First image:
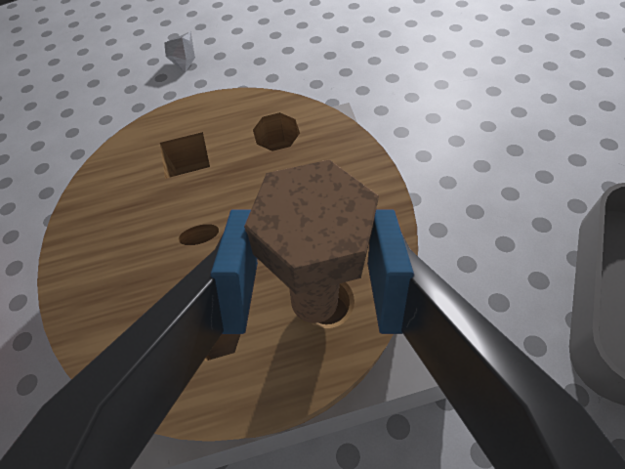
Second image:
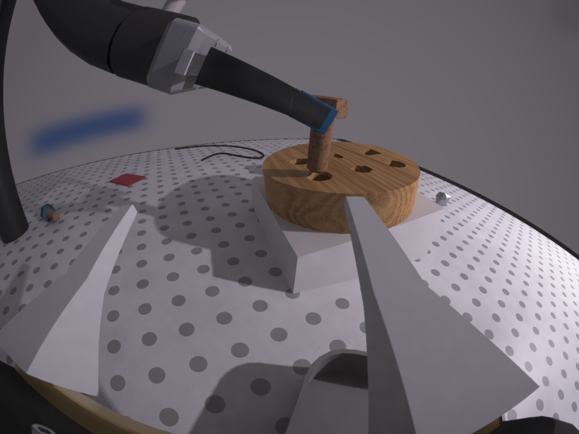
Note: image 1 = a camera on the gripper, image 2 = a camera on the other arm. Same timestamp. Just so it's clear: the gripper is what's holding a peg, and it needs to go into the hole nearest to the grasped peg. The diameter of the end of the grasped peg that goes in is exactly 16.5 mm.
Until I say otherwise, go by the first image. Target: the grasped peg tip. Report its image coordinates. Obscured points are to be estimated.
(314, 303)
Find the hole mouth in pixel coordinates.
(326, 300)
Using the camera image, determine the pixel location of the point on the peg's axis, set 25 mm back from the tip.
(313, 271)
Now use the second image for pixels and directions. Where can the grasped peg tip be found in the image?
(316, 170)
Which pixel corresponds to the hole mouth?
(319, 176)
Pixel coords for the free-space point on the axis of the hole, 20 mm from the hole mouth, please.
(319, 151)
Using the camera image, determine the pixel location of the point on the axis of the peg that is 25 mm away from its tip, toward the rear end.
(320, 139)
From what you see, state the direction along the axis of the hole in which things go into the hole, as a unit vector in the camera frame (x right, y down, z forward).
[0.06, 0.85, 0.52]
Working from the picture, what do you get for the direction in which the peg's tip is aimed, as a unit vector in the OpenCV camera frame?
[-0.07, 0.84, 0.54]
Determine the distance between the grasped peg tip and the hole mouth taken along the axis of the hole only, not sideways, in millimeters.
3.5
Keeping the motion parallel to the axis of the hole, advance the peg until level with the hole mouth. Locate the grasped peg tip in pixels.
(316, 174)
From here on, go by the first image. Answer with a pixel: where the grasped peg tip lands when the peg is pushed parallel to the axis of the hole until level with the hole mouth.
(314, 305)
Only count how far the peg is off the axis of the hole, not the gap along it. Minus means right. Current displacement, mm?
4.6 mm
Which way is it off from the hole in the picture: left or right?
Left
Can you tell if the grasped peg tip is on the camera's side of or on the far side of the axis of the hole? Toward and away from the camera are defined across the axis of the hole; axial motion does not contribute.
camera's side
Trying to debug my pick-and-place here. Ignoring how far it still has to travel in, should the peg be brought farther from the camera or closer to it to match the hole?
Farther
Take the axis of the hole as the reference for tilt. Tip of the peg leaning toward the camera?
Yes
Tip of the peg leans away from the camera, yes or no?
No
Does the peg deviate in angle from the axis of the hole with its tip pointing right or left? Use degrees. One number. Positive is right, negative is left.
-3
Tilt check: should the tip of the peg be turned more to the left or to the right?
right
